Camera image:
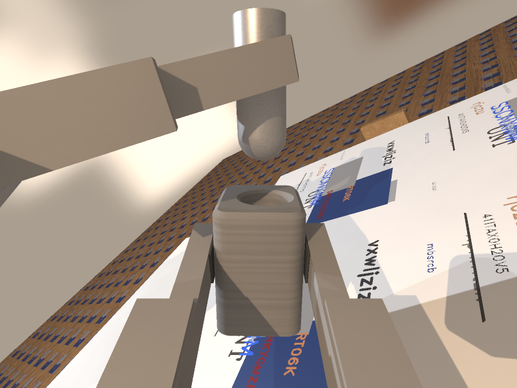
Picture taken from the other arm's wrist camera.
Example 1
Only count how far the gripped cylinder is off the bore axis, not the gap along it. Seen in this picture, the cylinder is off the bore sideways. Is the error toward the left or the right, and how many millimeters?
Toward the left, 1.5 mm
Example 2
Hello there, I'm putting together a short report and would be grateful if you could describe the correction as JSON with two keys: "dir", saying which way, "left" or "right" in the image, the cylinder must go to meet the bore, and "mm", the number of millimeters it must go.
{"dir": "right", "mm": 1.5}
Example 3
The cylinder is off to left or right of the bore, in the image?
Left
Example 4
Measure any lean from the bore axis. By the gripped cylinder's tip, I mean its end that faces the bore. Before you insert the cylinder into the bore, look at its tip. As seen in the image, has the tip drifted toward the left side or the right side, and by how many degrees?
The right side, 2 degrees
